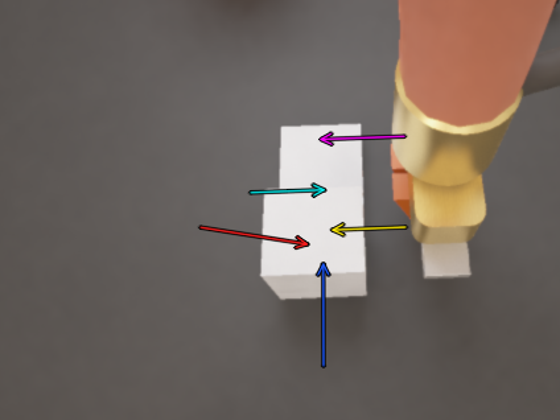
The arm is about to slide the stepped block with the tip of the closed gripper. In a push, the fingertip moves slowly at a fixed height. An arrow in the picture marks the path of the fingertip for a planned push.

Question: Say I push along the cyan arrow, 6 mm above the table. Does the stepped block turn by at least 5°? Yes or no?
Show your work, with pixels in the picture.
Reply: The push goes from (250, 192) to (324, 189).
In the picture, it goes mostly right.
The center of mass is at (319, 225). Projected to the push's height, it's at (322, 234).
The push's line passes above the center of mass.
Pushing right, above the center of mass, turns it clockwise.
Answer: Yes
